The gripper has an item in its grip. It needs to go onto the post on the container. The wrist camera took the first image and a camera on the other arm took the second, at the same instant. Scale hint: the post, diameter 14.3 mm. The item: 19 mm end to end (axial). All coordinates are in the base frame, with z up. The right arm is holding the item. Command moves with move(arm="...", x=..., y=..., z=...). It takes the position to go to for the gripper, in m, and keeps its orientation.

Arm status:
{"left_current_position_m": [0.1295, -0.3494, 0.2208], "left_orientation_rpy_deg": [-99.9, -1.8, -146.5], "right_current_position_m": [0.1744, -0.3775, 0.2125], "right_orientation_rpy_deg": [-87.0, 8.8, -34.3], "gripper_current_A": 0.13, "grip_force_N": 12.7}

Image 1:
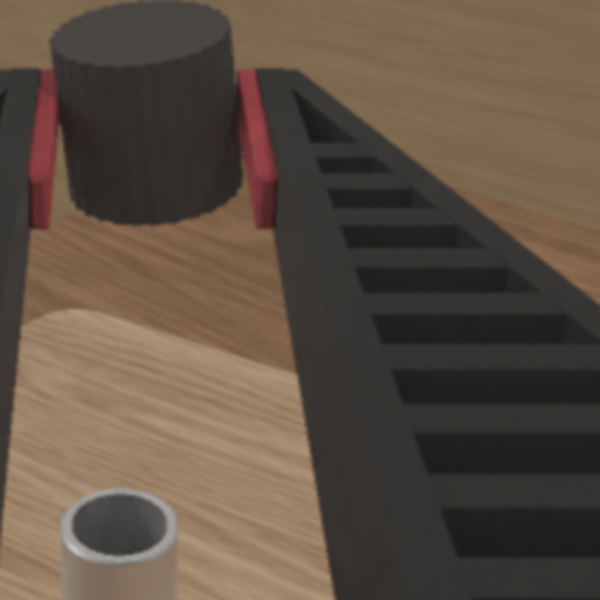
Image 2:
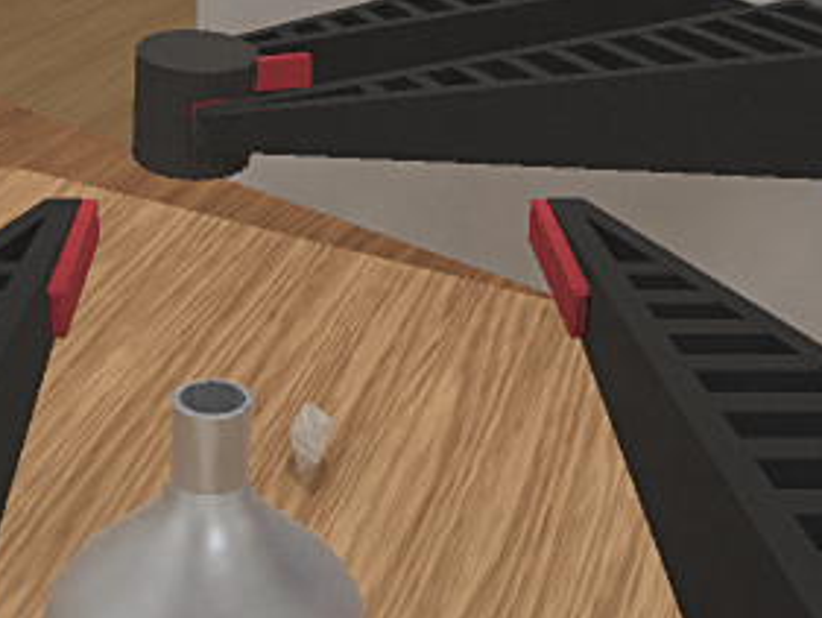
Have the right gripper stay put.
move(arm="right", x=0.1744, y=-0.3775, z=0.2125)
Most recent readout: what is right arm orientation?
[-87.0, 8.8, -34.3]
